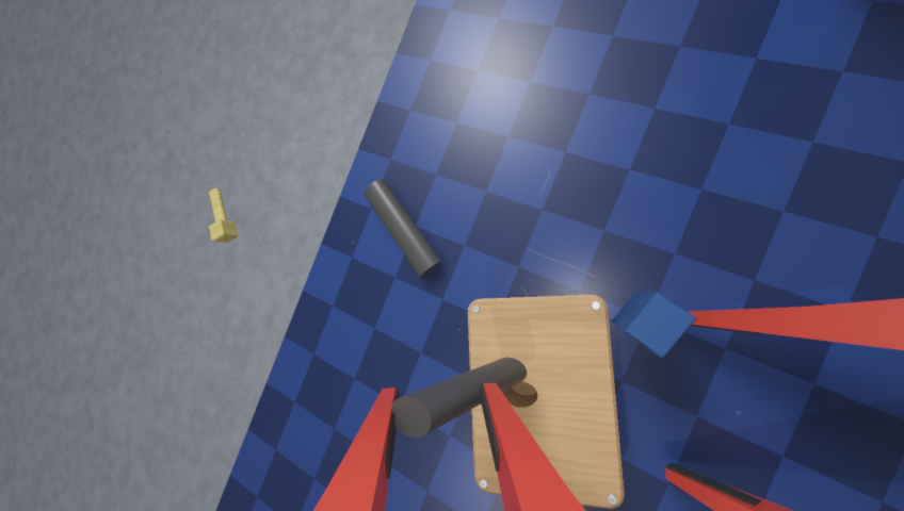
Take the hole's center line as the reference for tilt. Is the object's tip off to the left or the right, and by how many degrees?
The right, 17°
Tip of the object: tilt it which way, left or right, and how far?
17° to the left
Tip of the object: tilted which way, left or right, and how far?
17° to the right
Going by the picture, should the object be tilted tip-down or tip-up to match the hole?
tip-down
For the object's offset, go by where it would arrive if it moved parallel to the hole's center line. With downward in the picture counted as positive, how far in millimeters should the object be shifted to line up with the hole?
+14.4 mm
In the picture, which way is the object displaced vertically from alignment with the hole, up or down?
Up
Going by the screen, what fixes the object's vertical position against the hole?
Bring it lower
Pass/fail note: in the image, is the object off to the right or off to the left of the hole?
Off to the left
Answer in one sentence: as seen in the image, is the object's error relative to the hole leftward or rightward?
Its error is leftward.
